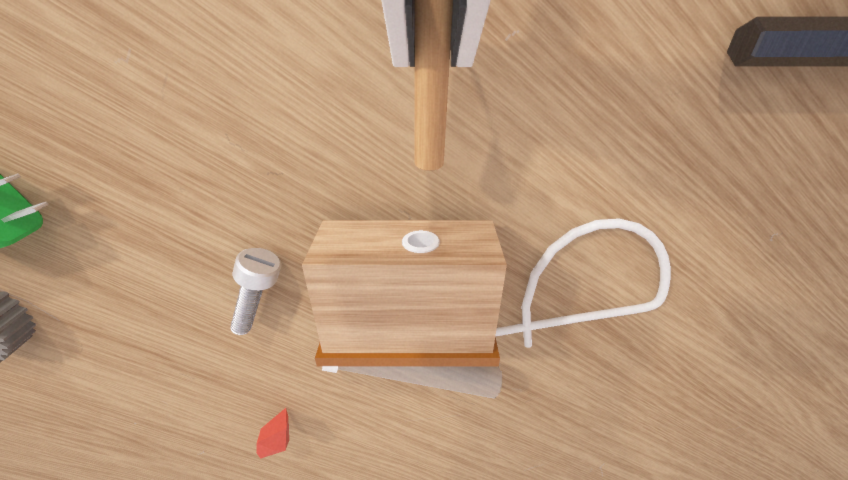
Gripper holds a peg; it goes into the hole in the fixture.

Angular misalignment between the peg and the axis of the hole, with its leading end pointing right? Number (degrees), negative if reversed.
-1
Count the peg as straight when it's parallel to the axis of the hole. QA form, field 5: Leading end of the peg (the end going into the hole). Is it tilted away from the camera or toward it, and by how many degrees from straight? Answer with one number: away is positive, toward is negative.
7°
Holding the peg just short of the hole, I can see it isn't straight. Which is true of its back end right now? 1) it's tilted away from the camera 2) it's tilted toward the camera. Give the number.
2
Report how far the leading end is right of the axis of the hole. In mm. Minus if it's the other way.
3.0
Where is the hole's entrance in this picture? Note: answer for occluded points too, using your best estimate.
(420, 239)
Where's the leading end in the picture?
(429, 164)
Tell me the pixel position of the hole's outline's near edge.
(420, 247)
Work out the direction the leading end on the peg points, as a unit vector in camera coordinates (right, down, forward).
[-0.01, 0.76, 0.65]
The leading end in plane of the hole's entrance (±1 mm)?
No
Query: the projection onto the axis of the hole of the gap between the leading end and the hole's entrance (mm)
30.5 mm
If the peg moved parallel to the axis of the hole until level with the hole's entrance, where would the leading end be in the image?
(428, 239)
